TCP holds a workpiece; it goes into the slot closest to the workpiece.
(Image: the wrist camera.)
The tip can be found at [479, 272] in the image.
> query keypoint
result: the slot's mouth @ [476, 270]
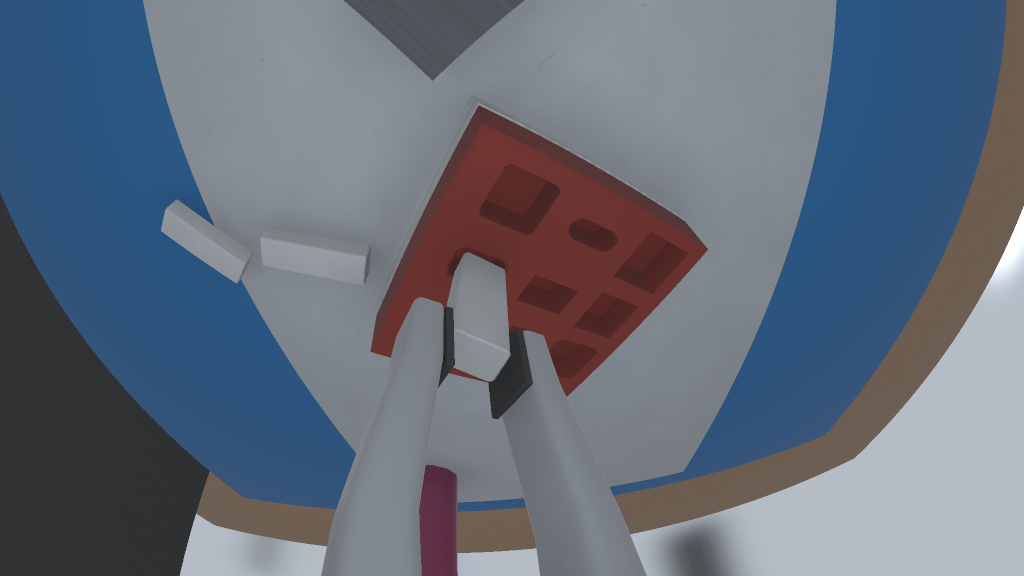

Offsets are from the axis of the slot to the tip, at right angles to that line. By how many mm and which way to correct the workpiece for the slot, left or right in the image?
1.0 mm left
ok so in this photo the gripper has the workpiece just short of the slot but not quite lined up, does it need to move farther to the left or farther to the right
farther to the left
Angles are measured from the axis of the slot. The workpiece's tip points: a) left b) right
b
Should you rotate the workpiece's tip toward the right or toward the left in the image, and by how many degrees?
Toward the left, 4.3°
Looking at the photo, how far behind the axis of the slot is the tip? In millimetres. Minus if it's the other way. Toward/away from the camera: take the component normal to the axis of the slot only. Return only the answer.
-1.3
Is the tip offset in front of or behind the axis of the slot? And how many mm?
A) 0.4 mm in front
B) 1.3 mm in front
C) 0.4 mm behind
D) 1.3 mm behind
B
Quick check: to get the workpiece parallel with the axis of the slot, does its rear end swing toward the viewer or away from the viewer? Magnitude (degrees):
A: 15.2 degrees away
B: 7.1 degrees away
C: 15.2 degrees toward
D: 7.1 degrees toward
A
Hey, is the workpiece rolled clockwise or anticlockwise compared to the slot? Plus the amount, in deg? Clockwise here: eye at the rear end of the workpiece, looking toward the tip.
0.0 degrees
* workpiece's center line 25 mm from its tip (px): [477, 301]
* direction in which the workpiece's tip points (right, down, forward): [-0.04, -0.42, 0.91]
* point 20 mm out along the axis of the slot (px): [479, 303]
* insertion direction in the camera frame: [-0.12, -0.64, 0.76]
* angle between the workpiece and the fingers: 16.2 degrees
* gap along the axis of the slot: 3.6 mm
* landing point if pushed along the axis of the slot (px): [478, 267]
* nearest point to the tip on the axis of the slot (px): [477, 275]
